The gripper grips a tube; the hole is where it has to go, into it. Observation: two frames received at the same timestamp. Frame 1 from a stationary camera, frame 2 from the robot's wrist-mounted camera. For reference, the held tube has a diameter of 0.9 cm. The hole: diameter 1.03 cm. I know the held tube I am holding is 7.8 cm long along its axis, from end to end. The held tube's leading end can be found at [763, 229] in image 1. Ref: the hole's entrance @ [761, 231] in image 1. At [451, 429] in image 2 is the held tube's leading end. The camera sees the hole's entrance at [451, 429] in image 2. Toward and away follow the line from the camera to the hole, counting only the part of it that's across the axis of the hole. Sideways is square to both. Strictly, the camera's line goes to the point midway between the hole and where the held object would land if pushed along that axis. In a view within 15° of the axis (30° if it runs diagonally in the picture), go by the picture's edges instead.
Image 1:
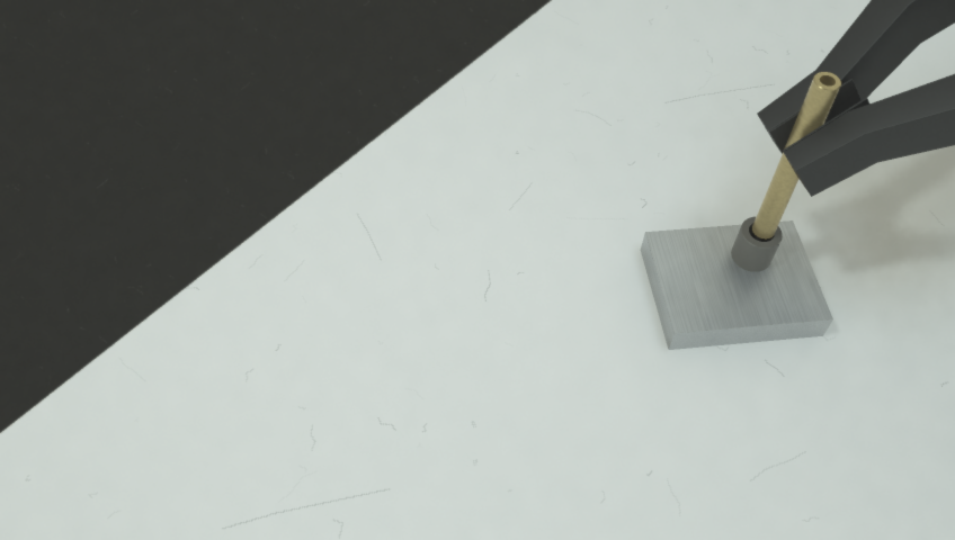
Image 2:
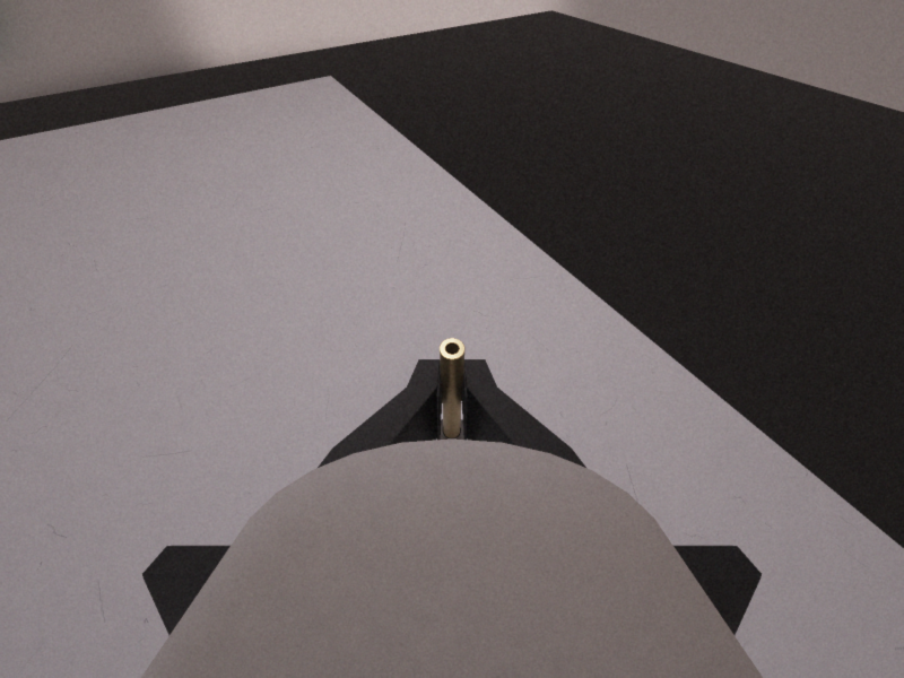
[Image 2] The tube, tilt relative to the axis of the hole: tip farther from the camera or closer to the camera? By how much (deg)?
0 degrees

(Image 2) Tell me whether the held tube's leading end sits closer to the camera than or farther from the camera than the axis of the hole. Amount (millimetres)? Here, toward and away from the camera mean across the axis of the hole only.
Closer, 0.4 mm
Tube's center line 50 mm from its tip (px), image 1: [801, 141]
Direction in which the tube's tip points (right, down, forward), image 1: [-0.03, 0.59, 0.81]
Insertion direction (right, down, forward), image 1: [-0.03, 0.59, 0.81]
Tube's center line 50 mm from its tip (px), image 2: [452, 386]
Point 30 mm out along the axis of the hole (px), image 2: [451, 407]
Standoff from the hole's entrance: 1.1 mm
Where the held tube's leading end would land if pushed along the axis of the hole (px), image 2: [451, 430]
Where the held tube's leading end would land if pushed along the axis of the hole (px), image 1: [762, 231]

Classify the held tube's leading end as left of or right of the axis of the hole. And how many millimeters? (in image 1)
Right, 0.3 mm
